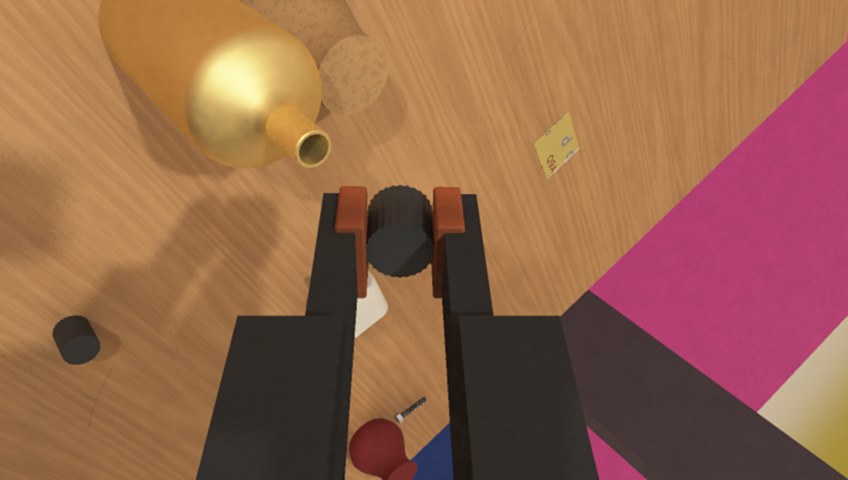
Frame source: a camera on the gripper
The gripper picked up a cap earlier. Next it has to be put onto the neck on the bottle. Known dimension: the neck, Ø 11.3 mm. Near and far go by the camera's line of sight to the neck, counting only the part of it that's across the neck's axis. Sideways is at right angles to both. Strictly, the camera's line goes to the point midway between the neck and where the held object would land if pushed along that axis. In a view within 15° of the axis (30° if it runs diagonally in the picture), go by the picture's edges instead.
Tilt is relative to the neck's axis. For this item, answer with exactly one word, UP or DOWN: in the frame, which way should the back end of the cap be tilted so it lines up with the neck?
UP

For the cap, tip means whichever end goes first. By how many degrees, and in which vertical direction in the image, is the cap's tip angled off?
27° up

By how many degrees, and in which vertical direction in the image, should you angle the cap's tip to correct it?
27° down

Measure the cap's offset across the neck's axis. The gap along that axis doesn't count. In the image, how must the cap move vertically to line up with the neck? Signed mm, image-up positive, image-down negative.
-1.8 mm

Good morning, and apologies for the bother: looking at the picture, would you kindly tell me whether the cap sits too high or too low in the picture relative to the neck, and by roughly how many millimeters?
Too high, by 1.8 mm

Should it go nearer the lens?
No

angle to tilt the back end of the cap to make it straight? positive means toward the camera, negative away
-23°

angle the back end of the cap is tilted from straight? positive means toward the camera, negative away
+23°
